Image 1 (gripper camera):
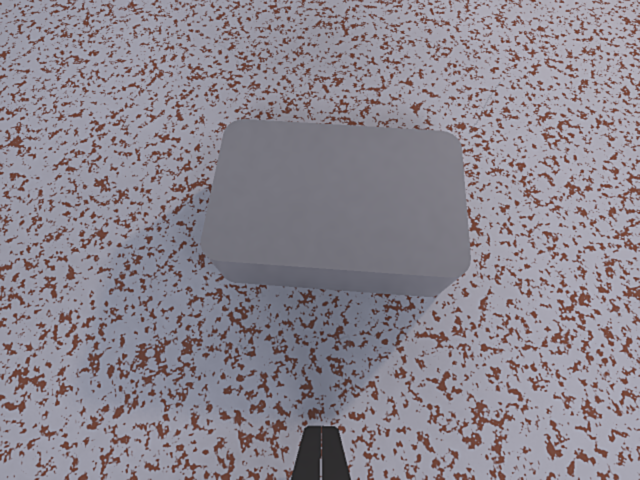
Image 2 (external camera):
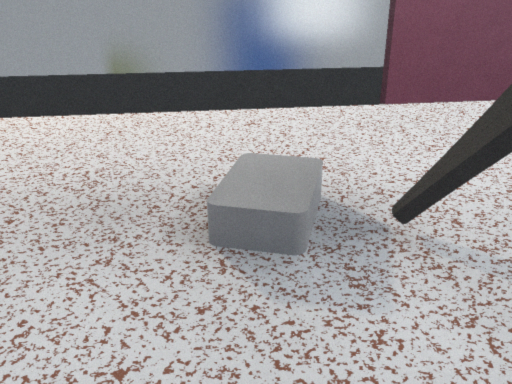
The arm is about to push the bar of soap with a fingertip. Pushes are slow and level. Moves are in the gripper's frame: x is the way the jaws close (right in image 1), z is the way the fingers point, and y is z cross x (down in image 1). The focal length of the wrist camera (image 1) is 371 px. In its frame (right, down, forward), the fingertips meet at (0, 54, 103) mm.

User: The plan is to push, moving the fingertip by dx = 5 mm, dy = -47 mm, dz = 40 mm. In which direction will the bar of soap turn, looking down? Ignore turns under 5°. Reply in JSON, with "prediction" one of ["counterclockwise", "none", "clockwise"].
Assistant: {"prediction": "none"}
